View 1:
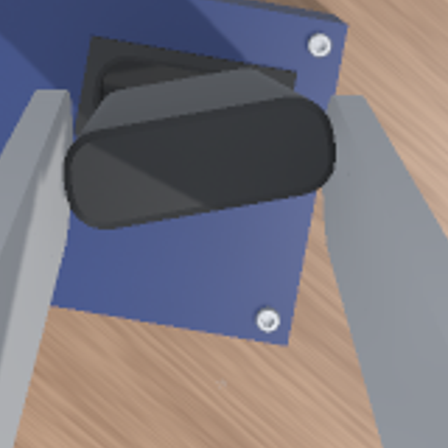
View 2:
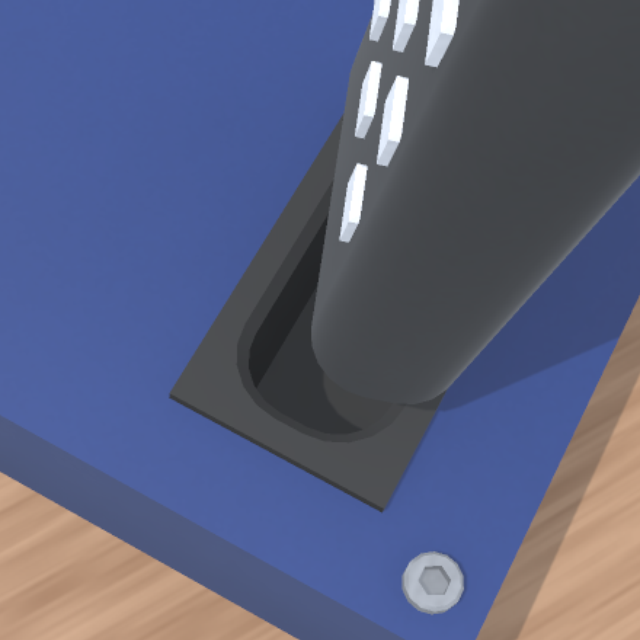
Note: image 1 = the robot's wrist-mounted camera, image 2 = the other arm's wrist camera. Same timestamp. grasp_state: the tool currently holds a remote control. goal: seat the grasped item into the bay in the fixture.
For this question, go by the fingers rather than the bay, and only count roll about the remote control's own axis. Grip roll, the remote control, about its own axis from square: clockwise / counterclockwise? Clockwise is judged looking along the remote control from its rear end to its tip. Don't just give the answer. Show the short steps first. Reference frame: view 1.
Across its tip, its midline runs from (105, 124) to (266, 96)
Square in the fingers, that would run from (104, 108) to (267, 111)
So it's rolled about 11° counterclockwise
So: counterclockwise
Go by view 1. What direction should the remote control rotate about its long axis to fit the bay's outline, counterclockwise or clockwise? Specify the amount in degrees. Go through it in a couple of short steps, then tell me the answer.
Across its tip, its midline runs from (105, 124) to (266, 96)
Matched to the bay, that would run from (105, 96) to (266, 124)
So it's rolled about 20° counterclockwise
So: 20 deg clockwise
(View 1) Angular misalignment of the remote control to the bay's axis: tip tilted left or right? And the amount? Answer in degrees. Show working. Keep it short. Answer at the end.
Tip at (186, 110)
50 mm back along its center line: (192, 132)
If it were straight, that would be at (190, 163)
The difference has a component of 1.7 px right
At about 5.87 px/mm, that's 1.7 / 5.87 = 0.3 mm
Its rear end leans asin(0.3 / 50) = 0° that way
So: 0 deg
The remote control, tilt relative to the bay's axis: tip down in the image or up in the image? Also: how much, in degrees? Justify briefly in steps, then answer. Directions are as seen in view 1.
Tip at (186, 110)
50 mm back along its center line: (192, 132)
If it were straight, that would be at (190, 163)
The difference has a component of 29.8 px up in the image
At about 5.81 px/mm, that's 29.8 / 5.81 = 5.1 mm
Its rear end leans asin(5.1 / 50) = 6° that way, so its tip points down in the image
So: 6 deg down
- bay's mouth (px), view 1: (185, 104)
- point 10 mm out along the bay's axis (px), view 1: (186, 112)
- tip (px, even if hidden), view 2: (400, 215)
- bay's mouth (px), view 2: (386, 255)
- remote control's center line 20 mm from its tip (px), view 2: (467, 98)
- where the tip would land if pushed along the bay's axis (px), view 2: (387, 256)
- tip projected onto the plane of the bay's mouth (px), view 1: (185, 103)
